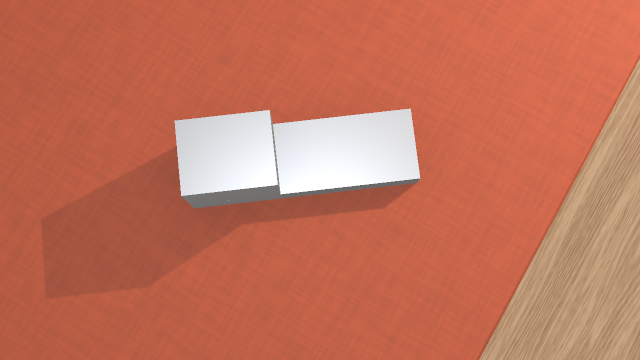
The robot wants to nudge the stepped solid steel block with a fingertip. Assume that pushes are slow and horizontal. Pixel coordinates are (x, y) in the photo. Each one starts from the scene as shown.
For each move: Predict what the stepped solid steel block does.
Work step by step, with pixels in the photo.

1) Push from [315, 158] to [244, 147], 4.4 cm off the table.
Center of mass: [270, 158]
The line of the push goes through the center of mass.
That leaves almost no lever to turn it.
Answer: It slides along with almost no turn.

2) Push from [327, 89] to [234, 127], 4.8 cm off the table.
Center of mass: [270, 158]
Looking along the push, its line passes 2.1 cm right of the center of mass.
Pushing on the right turns it counterclockwise.
Answer: It slides, and turns counterclockwise by about 15° (seen from above).

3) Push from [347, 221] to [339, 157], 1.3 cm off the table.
Center of mass: [270, 158]
Looking along the push, its line passes 4.5 cm right of the center of mass.
Pushing on the right turns it counterclockwise.
Answer: It slides, and turns counterclockwise by about 20° (seen from above).

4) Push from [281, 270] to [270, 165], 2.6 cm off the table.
Center of mass: [270, 158]
The line of the push goes through the center of mass.
That leaves almost no lever to turn it.
Answer: It slides along with almost no turn.

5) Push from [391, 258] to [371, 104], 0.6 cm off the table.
Center of mass: [270, 158]
Looking along the push, its line passes 7.1 cm right of the center of mass.
Pushing on the right turns it counterclockwise.
Answer: It slides, and turns counterclockwise by about 35° (seen from above).
